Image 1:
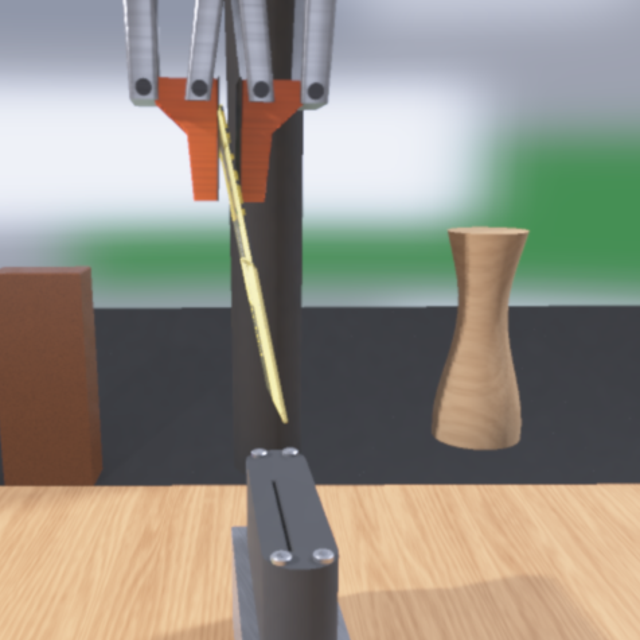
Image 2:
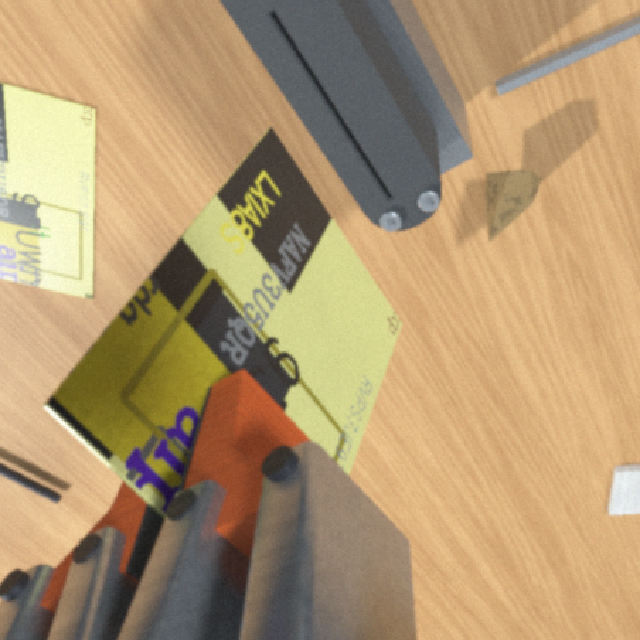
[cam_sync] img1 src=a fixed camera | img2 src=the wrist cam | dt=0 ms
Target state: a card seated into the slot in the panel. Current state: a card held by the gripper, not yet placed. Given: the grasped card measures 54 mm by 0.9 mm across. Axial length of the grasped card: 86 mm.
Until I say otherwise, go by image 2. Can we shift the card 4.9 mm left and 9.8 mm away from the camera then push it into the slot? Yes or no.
No. That move goes the wrong way. Tilt the card's back end 12 degrees right and 3 degrees toward the camera, pivoting on its tip. Shift the card 4.9 mm left and 9.8 mm toward the camera. Then guide it straight in.
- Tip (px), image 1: x=276, y=403
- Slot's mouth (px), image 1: x=281, y=511
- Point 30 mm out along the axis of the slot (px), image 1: x=281, y=426
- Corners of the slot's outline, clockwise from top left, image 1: x=272, y=481, x=275, y=481, x=292, y=549, x=288, y=549
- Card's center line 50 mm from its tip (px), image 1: x=243, y=242
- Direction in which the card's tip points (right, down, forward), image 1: [0.20, 0.97, 0.15]
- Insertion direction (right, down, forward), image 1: [0.01, 0.97, 0.24]
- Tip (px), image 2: x=341, y=233
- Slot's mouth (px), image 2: x=336, y=113
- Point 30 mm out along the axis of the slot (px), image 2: x=328, y=166
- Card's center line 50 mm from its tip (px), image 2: x=266, y=375
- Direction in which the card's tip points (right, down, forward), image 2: [0.22, -0.68, 0.70]
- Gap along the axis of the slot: 41.3 mm
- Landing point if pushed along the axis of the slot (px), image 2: x=350, y=153
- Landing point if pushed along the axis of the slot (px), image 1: x=276, y=526
